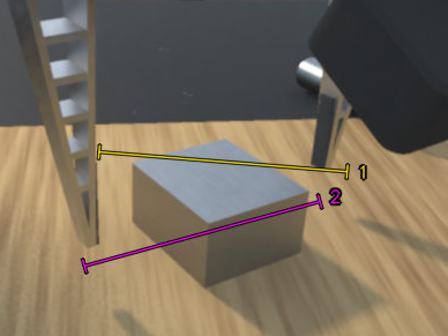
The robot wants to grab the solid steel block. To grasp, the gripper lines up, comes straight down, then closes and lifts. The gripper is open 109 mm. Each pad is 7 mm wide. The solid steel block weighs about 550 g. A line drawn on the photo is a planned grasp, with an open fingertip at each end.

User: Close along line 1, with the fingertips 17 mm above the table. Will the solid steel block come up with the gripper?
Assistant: No
